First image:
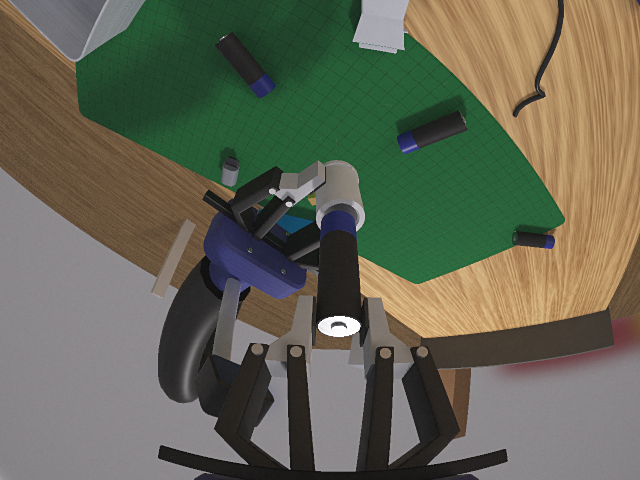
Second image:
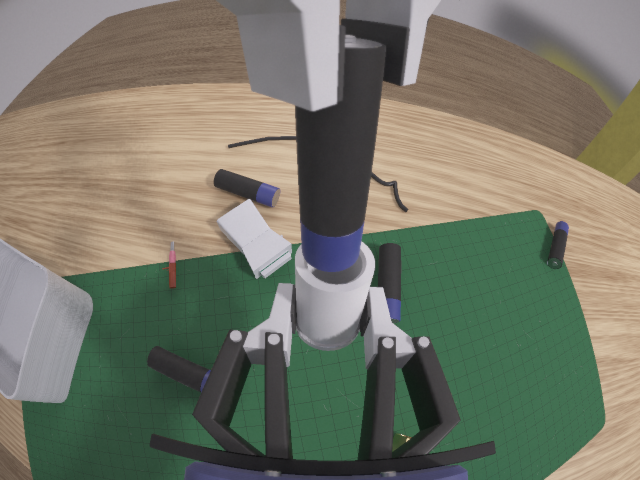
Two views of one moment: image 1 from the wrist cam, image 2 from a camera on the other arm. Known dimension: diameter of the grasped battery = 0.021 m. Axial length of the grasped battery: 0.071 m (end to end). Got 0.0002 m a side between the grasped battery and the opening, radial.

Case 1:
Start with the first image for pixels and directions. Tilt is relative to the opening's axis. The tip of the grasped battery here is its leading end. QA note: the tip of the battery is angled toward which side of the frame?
Right
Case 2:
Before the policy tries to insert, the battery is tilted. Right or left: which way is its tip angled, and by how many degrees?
Right, 3 degrees
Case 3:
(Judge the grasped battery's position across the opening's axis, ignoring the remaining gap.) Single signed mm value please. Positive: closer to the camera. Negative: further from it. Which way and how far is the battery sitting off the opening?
1.3
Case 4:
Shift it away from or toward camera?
Away
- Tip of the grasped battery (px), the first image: (338, 223)
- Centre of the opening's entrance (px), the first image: (340, 218)
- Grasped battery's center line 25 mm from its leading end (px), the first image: (338, 253)
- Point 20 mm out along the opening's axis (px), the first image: (343, 240)
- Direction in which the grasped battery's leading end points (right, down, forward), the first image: [0.04, -0.69, 0.72]
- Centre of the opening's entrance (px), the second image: (335, 259)
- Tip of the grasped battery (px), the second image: (330, 249)
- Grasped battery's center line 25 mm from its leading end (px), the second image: (333, 194)
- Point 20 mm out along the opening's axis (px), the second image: (339, 219)
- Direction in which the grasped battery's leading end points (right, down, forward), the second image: [-0.01, 0.69, 0.73]
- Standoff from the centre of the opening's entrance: 6.1 mm
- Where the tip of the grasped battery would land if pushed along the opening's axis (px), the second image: (329, 260)
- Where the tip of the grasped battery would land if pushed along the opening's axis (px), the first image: (337, 217)
